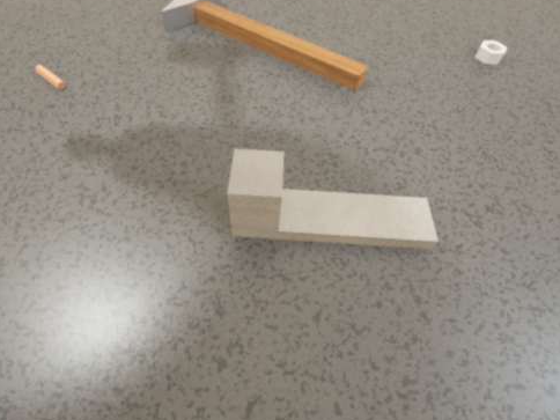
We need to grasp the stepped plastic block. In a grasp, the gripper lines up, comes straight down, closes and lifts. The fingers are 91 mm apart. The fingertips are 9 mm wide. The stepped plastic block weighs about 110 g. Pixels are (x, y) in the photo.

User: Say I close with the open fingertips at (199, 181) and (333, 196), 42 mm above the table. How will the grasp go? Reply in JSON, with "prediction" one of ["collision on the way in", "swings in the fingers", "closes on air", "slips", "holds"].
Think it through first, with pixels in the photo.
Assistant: Way in: clear.
The fingers overlap it by 12 mm from their tips.
Width at the pads: 34 mm
Once gripped, the pads press on it head-on.
Weight: about 110 g
Center of mass: (299, 205), 32 mm horizontally from the middle of where it's gripped
The pads can hold that.
Answer: {"prediction": "holds"}
